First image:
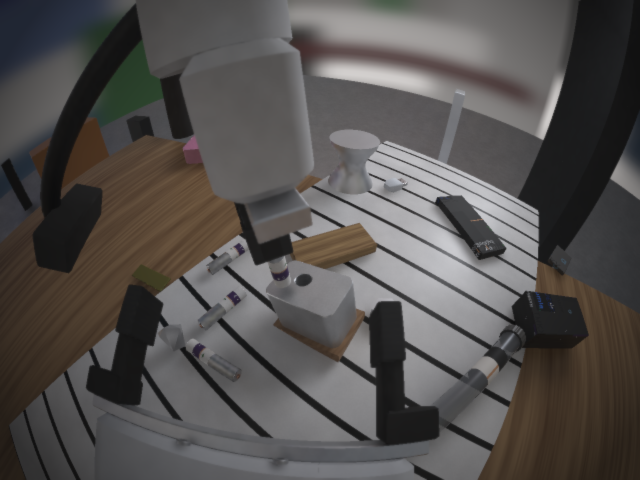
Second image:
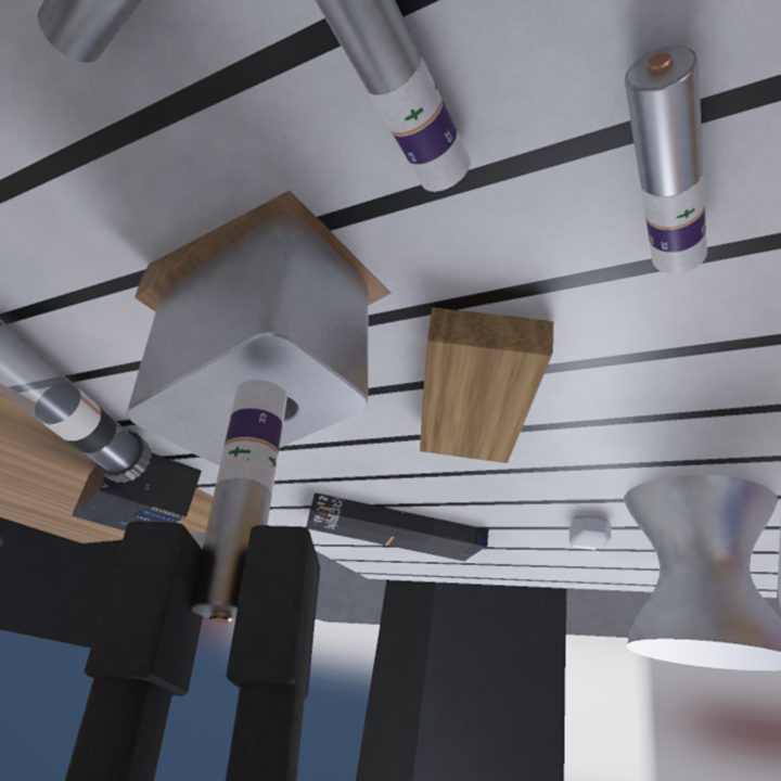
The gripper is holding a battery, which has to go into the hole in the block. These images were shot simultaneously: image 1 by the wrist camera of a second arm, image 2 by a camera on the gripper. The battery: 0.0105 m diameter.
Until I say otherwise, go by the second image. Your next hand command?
Swing the battery's rear end 2 degrees right and 3 degrees closer to the camera, pivoting on its tip. Shift the battery 2.9 mm right and 12.5 mm farther from the camera. Then push it straight in.
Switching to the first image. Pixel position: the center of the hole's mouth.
(303, 279)
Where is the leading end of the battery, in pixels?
(283, 282)
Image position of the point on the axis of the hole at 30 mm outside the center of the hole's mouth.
(292, 243)
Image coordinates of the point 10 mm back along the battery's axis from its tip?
(279, 271)
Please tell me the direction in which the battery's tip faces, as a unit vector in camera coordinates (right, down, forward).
[0.10, 0.76, 0.64]
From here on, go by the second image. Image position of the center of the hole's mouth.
(273, 408)
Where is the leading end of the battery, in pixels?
(261, 392)
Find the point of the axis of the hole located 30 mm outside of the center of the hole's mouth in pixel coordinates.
(259, 531)
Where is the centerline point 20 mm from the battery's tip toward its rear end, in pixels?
(245, 480)
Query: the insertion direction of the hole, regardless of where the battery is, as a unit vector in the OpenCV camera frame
[-0.02, -0.80, 0.59]
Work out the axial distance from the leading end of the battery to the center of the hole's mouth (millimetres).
5.0
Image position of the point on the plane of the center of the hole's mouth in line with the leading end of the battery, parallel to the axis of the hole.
(264, 374)
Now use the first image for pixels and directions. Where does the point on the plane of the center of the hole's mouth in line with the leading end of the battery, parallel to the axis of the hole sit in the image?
(284, 287)
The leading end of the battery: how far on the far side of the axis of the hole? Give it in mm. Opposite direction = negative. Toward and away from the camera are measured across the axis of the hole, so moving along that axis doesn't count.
-1.2
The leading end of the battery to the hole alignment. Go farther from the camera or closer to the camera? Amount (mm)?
1.2 mm farther
